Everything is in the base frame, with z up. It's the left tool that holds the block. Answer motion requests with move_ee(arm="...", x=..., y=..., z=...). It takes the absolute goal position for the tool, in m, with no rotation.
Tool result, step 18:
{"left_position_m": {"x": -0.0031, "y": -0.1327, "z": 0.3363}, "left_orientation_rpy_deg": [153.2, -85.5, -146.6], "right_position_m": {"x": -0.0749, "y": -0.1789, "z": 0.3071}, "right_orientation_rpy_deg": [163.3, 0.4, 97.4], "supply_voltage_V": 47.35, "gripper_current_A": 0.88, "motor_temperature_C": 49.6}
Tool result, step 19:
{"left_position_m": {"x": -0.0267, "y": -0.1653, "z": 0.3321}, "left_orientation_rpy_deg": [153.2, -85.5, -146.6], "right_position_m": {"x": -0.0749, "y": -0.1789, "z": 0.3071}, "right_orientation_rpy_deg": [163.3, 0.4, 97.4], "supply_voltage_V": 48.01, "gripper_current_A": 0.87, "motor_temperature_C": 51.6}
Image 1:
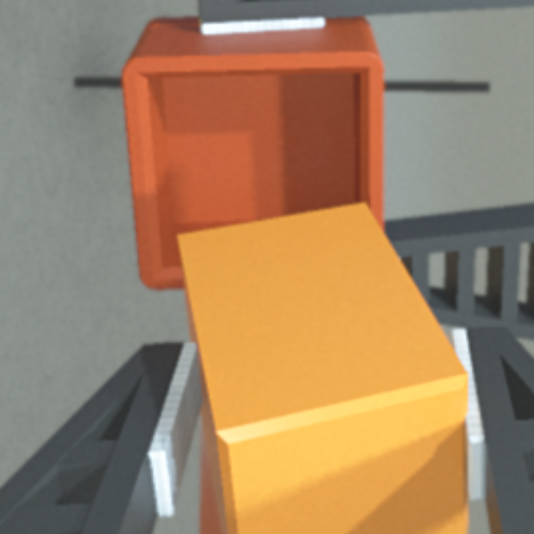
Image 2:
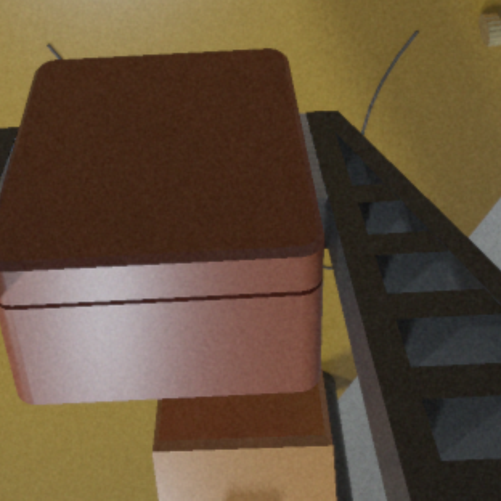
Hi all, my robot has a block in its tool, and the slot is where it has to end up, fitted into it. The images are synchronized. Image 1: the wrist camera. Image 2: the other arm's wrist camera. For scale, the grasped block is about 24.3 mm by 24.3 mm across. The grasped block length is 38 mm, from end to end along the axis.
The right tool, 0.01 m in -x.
move_ee(arm="right", x=-0.0849, y=-0.1789, z=0.3071)
